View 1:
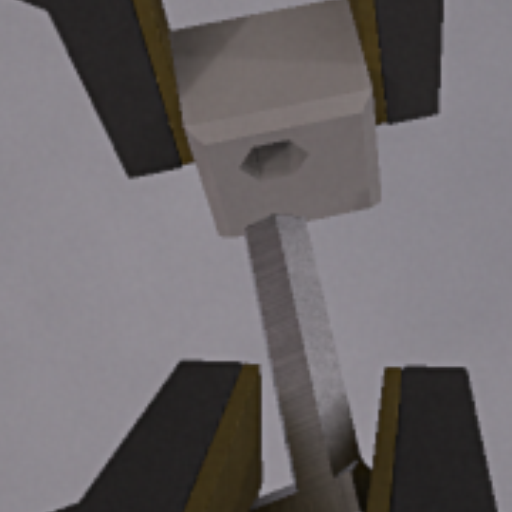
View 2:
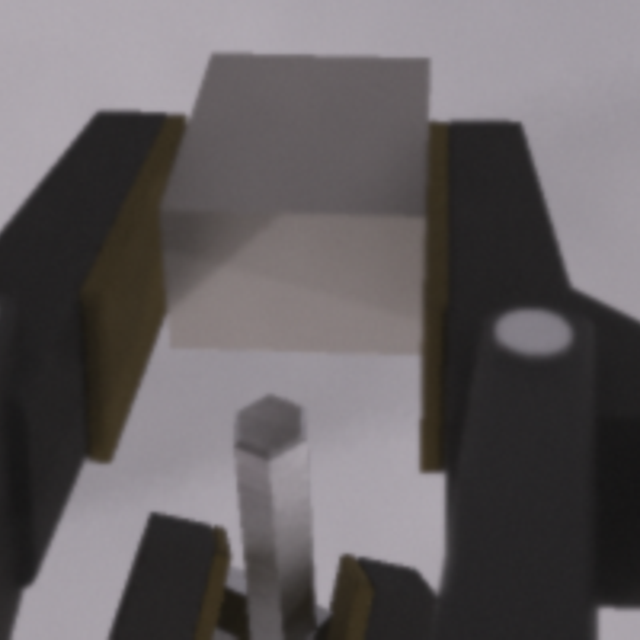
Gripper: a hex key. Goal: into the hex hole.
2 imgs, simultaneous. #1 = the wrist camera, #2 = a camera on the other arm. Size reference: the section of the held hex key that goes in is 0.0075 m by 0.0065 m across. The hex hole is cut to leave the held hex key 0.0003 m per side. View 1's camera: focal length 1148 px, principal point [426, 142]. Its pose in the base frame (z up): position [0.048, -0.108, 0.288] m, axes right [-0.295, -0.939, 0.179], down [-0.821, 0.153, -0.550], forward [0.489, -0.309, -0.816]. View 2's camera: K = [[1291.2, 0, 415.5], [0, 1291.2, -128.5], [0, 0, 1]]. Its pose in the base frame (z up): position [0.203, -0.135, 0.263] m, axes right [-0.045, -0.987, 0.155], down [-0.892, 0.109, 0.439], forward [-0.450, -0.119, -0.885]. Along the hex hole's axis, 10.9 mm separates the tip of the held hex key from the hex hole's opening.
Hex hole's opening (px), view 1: [274, 161]
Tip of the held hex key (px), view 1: [274, 228]
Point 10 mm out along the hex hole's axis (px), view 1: [289, 233]
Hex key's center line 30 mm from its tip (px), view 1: [333, 500]
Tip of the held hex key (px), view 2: [269, 422]
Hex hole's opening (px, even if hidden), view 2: [286, 304]
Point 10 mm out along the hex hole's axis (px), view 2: [289, 388]
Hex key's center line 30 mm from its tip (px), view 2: [285, 631]
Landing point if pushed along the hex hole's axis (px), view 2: [265, 329]
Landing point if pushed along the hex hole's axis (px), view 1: [258, 147]

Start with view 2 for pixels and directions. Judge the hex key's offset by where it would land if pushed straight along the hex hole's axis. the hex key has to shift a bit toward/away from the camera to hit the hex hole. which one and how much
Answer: away, 3.0 mm

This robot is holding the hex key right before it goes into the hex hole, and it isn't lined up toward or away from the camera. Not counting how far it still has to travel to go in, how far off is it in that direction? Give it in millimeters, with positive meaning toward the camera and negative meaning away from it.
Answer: +3.0 mm

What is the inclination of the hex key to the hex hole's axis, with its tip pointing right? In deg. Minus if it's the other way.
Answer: -1

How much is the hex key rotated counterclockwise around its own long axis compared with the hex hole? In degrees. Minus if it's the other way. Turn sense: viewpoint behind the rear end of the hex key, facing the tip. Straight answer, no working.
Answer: 23

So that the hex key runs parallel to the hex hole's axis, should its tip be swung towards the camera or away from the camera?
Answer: Away
